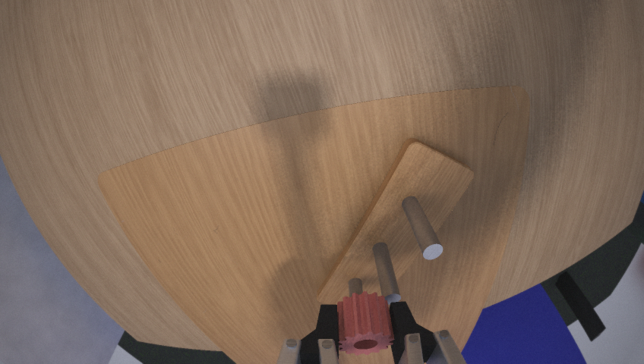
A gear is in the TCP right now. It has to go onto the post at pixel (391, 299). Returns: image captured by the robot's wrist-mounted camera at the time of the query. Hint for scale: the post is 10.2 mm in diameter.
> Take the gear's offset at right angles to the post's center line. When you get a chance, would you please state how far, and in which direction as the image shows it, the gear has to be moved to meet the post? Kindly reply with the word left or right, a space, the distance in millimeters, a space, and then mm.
right 17 mm
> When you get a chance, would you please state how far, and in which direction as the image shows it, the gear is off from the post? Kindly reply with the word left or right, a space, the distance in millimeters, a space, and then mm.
left 17 mm
